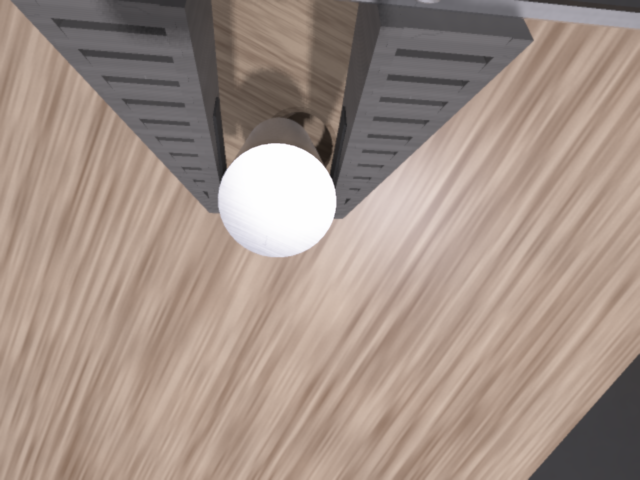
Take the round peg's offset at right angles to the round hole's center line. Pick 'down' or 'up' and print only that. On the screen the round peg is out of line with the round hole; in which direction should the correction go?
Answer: up
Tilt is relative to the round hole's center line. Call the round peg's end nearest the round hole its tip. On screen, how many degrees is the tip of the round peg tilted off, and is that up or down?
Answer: 3°, up
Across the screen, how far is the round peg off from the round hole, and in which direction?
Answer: 6 mm to the left
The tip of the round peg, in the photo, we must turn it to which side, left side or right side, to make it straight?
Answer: right
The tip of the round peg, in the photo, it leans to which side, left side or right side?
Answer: left
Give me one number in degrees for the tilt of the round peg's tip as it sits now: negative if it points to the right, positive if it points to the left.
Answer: +8°
